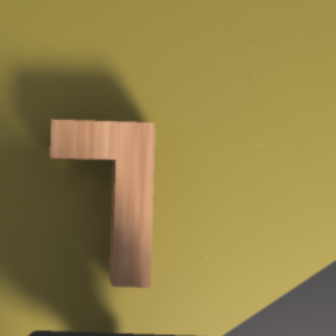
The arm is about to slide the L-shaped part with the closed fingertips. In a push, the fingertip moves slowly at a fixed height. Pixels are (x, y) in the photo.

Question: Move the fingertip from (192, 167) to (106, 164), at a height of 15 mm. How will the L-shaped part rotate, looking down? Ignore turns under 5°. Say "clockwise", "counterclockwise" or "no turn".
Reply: counterclockwise
